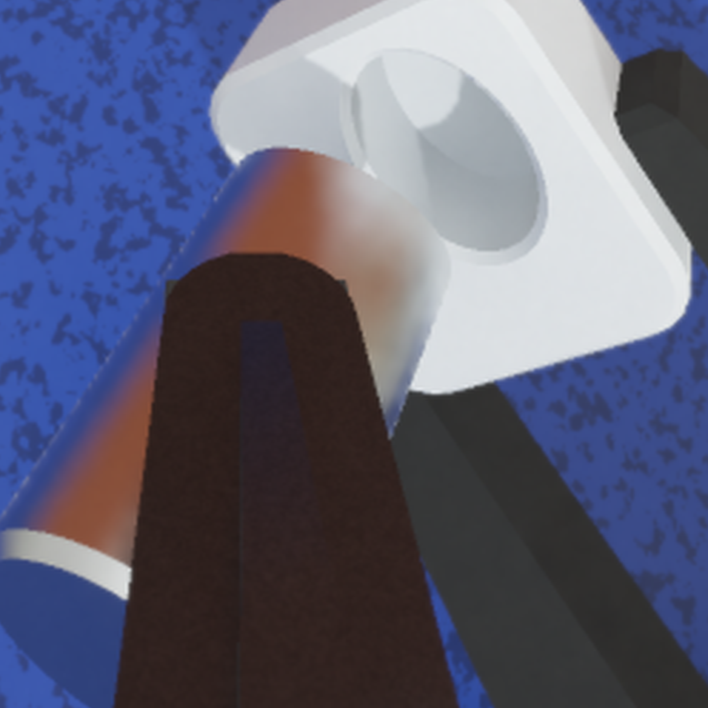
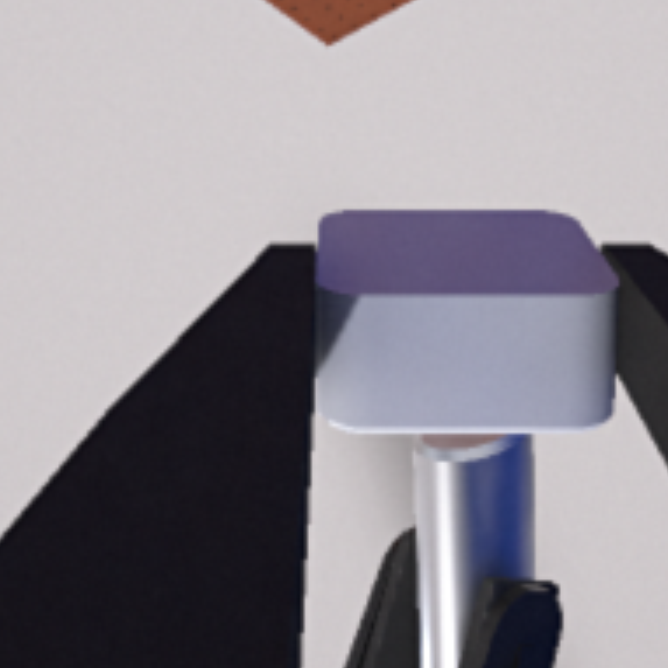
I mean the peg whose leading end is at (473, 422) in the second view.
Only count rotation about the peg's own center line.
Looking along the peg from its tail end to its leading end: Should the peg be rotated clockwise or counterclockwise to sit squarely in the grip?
Counterclockwise
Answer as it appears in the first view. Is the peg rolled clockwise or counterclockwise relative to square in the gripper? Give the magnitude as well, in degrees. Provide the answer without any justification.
16° clockwise
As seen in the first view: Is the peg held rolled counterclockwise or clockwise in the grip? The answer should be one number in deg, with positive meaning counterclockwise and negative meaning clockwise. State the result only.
-16
